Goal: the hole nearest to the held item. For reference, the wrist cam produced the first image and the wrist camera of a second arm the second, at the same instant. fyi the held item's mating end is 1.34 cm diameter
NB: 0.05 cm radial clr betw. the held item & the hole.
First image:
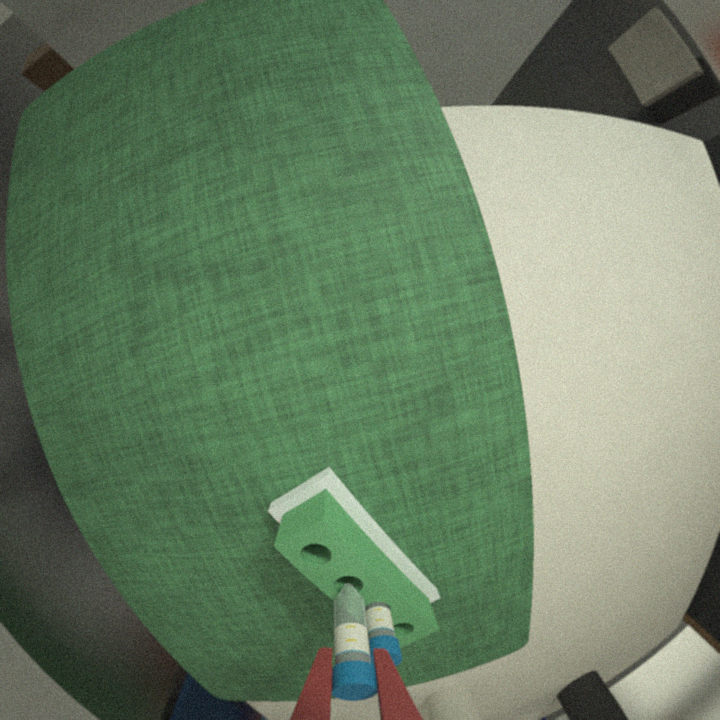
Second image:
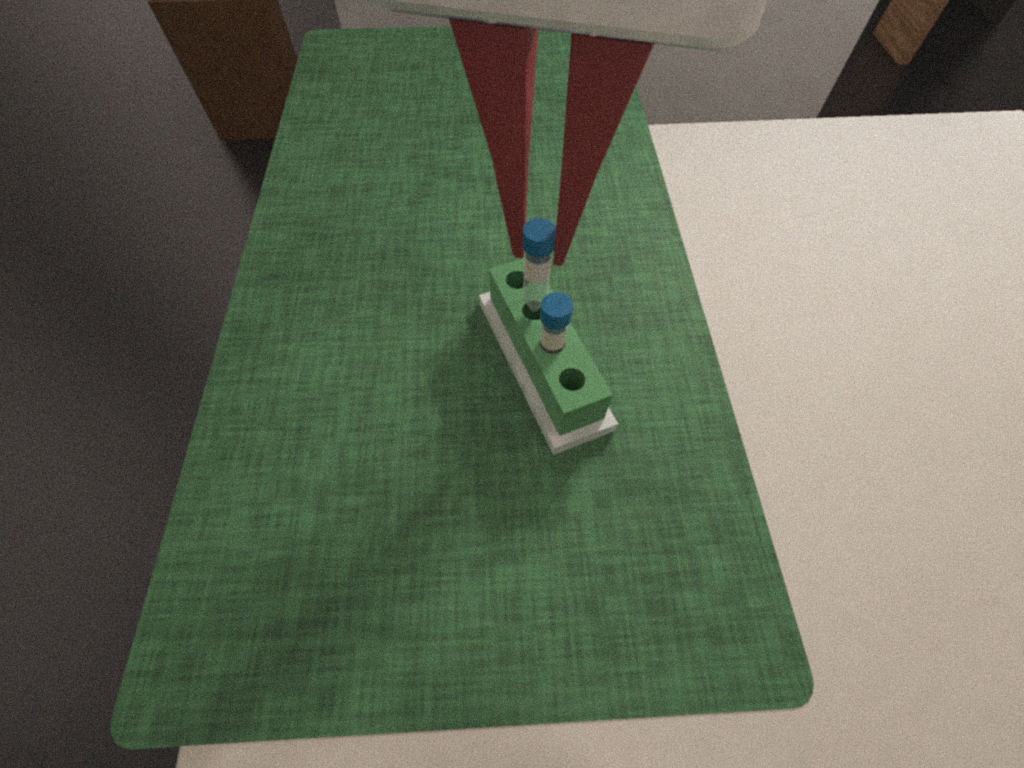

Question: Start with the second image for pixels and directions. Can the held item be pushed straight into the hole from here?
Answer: Yes. It's lined up and straight, so push it straight in.
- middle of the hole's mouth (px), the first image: (348, 585)
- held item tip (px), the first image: (348, 585)
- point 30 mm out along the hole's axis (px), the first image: (350, 631)
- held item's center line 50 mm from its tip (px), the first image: (353, 668)
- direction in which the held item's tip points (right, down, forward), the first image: [-0.07, -0.12, 0.99]
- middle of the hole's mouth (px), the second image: (534, 310)
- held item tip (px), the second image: (534, 309)
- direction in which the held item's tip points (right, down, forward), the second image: [-0.01, 0.51, 0.86]
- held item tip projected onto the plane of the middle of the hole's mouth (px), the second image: (534, 309)
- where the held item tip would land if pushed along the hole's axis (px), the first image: (348, 585)
